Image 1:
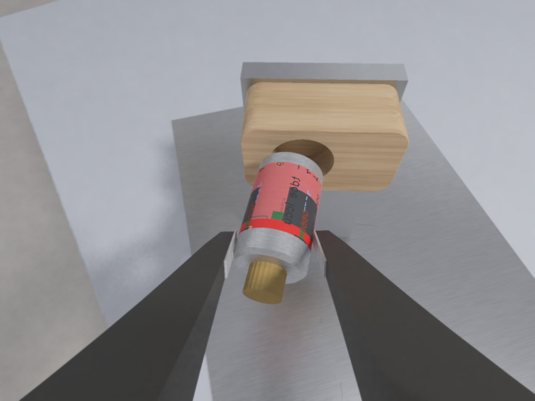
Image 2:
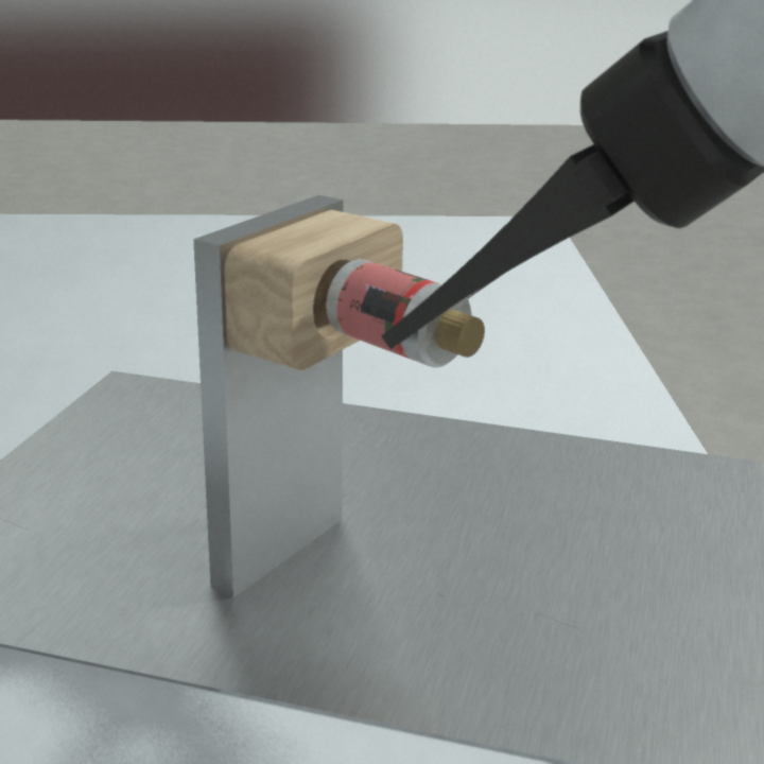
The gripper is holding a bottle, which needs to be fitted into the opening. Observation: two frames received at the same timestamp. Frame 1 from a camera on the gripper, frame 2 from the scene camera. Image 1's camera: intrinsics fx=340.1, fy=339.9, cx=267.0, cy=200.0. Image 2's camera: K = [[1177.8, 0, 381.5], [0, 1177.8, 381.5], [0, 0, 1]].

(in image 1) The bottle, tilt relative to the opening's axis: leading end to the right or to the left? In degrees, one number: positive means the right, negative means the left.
9
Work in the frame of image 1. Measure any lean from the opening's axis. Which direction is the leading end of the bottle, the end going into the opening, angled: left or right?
right
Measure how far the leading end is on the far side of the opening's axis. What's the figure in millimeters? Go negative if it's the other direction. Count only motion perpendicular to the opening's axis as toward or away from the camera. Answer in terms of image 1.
-5.8
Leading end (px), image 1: (291, 171)
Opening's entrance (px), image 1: (301, 162)
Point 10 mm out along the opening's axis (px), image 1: (301, 176)
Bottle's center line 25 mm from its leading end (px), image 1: (281, 211)
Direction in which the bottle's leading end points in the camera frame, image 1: [0.22, -0.81, 0.54]
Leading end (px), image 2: (350, 295)
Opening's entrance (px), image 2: (337, 299)
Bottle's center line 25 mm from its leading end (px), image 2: (393, 310)
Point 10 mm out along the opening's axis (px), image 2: (355, 303)
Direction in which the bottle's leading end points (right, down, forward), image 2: [-0.73, -0.29, 0.62]
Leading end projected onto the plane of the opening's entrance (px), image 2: (330, 290)
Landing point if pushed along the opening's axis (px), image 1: (291, 155)
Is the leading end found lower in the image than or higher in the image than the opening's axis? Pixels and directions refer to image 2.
Higher
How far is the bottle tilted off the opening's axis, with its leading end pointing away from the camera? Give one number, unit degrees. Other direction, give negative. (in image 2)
9
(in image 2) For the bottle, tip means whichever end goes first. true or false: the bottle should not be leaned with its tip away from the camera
true
